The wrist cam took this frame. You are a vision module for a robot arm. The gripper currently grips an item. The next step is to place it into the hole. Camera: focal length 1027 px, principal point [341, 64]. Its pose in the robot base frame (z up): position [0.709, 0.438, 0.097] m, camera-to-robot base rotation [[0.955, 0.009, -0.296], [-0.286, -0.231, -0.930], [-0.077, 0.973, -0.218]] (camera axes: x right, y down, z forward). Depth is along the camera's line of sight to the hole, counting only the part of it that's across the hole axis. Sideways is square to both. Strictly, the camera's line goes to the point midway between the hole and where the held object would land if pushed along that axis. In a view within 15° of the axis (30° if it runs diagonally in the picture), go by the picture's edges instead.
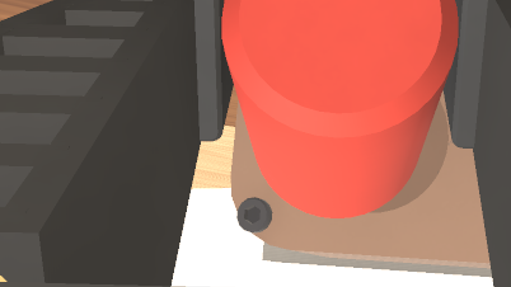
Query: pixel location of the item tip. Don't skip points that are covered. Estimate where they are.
[337, 138]
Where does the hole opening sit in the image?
[374, 137]
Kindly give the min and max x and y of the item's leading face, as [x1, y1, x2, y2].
[267, 72, 406, 206]
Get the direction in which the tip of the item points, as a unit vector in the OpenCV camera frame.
[-0.01, 0.32, 0.95]
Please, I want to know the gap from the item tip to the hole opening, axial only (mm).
20.6
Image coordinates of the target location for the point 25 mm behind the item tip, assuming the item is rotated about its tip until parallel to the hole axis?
[280, 106]
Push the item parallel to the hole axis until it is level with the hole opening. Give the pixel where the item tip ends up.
[372, 158]
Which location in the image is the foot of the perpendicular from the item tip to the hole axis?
[339, 114]
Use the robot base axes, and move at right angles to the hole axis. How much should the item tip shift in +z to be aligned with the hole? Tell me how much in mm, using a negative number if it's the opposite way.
-3.6
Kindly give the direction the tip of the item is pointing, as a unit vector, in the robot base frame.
[-0.29, -0.95, 0.10]
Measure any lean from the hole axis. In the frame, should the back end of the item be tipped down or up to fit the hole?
down
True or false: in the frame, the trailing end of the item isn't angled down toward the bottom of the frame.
True
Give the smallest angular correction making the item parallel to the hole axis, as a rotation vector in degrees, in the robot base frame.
[6, 0, 17]
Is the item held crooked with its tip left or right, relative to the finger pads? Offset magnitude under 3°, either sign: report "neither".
neither
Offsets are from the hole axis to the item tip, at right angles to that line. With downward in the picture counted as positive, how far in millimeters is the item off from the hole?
+3.2 mm
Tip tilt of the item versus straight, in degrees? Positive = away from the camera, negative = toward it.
+12°
